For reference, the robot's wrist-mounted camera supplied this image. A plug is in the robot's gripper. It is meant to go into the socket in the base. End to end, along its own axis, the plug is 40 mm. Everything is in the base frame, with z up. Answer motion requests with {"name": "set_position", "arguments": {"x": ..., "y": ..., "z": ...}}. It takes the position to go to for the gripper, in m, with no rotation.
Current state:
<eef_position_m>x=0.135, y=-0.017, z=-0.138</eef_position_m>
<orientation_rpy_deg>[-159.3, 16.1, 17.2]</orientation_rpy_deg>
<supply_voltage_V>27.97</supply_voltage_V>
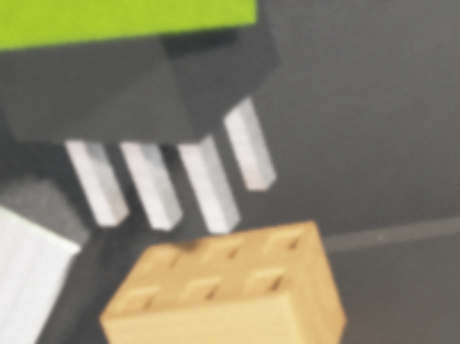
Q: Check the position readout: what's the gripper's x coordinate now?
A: 0.135 m
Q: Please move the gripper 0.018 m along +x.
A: {"name": "set_position", "arguments": {"x": 0.153, "y": -0.017, "z": -0.138}}
